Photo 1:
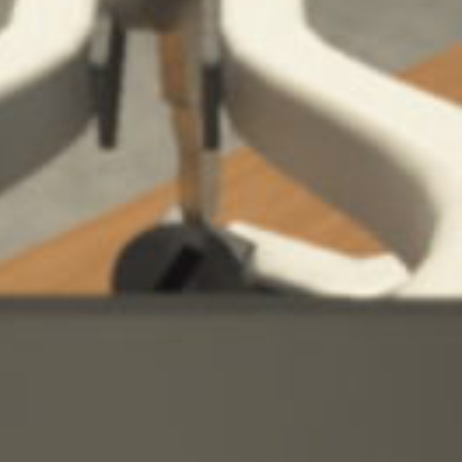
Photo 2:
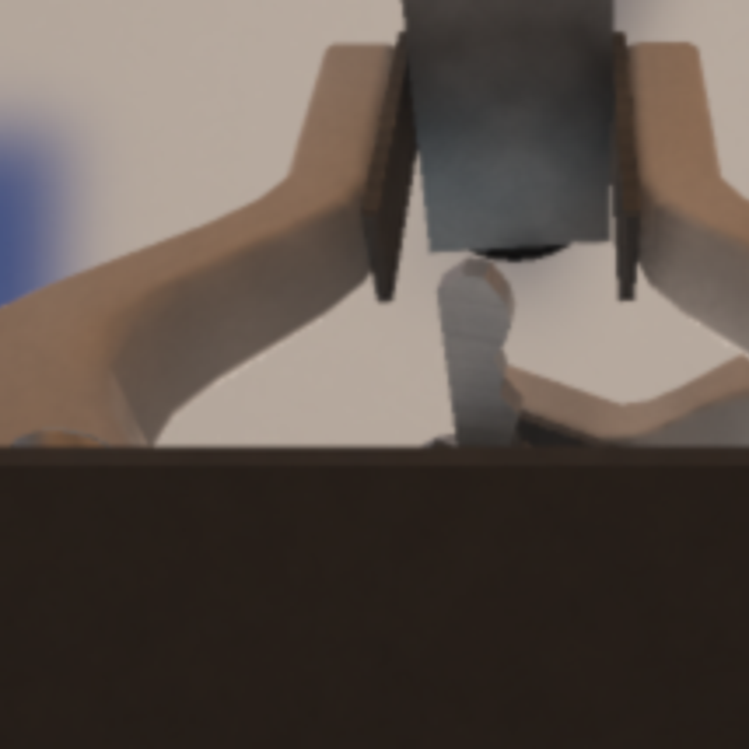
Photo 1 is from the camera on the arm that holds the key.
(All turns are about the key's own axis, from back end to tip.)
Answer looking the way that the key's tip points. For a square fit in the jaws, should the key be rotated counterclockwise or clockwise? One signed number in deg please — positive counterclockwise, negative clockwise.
+13
